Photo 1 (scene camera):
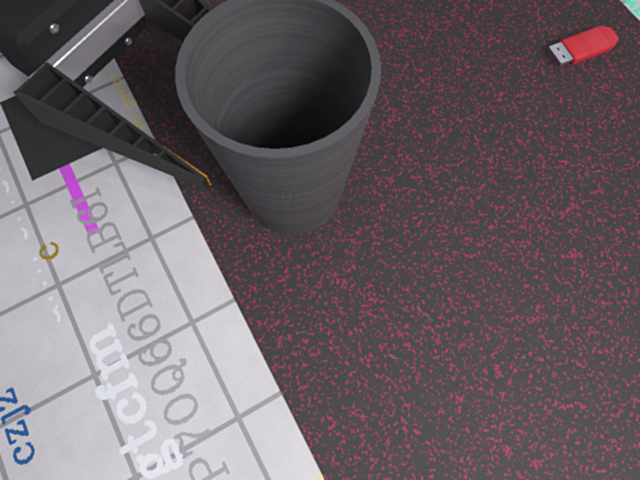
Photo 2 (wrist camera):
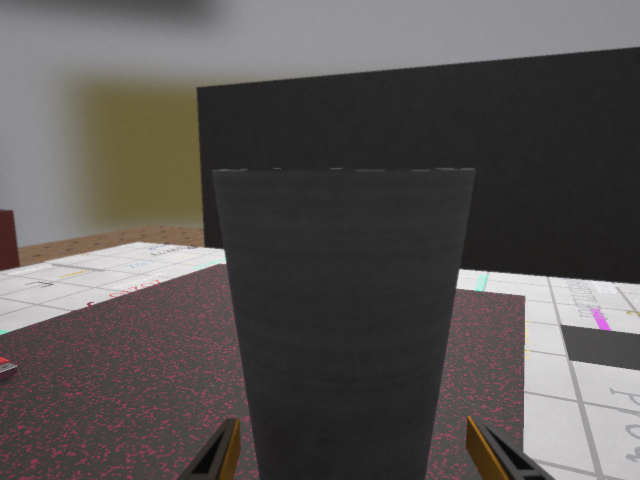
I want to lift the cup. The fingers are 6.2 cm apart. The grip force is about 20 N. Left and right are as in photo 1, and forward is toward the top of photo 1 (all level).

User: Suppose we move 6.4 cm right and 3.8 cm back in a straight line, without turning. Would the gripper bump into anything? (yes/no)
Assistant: yes
